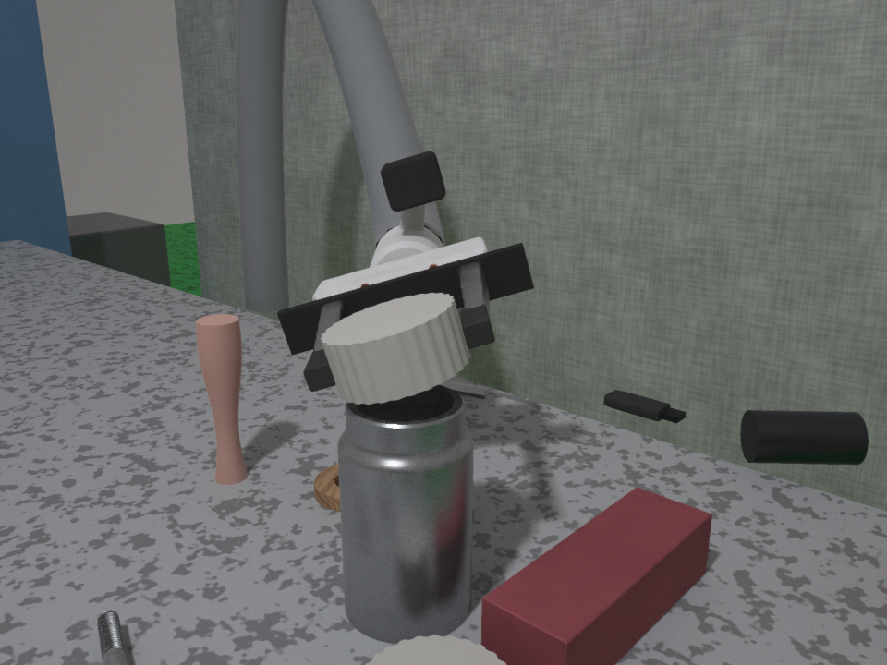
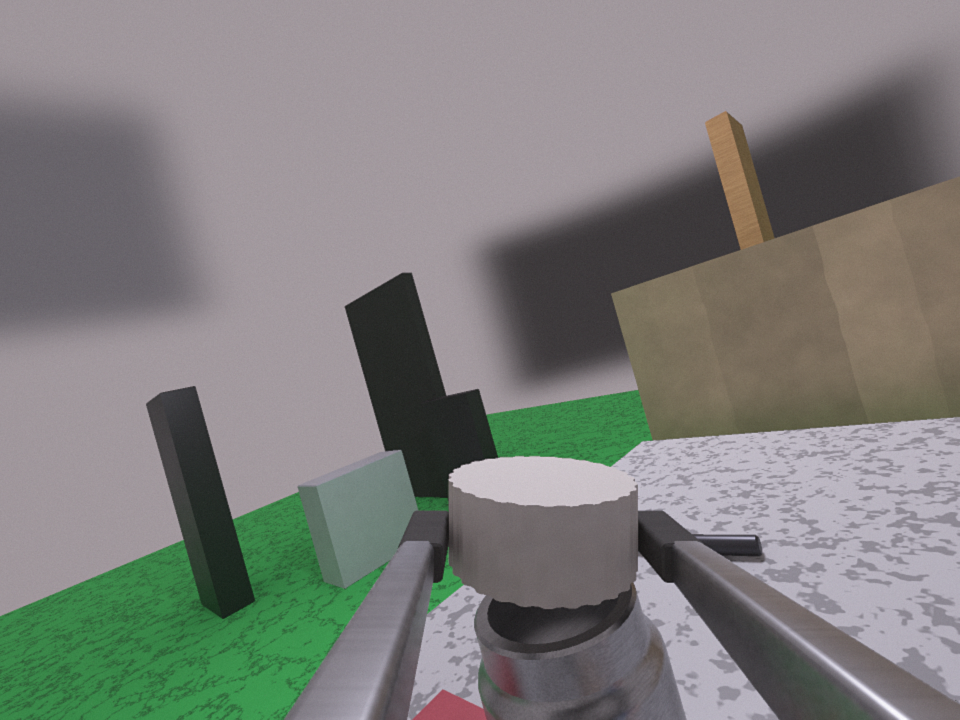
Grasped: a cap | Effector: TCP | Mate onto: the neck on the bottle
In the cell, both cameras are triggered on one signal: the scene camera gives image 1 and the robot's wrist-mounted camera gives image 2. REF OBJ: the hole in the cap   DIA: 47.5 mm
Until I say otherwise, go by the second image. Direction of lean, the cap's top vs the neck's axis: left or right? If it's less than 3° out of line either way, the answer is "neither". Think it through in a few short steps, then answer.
Leading end at (540, 557)
20 mm back along its center line: (540, 486)
If it were straight, that would be at (521, 489)
The difference has a component of 19.2 px right
At about 3.55 px/mm, that's 19.2 / 3.55 = 5.4 mm
Its top leans asin(5.4 / 20) = 16° that way, so its leading end points left
Final answer: Right
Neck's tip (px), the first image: (405, 401)
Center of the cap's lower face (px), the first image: (404, 373)
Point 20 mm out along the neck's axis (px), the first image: (404, 352)
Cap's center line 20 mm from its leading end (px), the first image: (389, 324)
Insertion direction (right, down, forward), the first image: [0.00, 0.96, 0.29]
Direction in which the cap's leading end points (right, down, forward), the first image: [0.27, 0.92, 0.28]
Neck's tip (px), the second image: (551, 597)
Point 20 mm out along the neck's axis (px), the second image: (532, 528)
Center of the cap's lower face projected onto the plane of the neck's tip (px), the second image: (551, 597)
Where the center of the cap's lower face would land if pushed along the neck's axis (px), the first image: (405, 401)
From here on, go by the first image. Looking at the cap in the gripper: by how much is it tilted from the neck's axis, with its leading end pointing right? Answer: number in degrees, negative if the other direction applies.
16
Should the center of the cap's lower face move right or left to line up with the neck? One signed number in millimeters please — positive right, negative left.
0.0
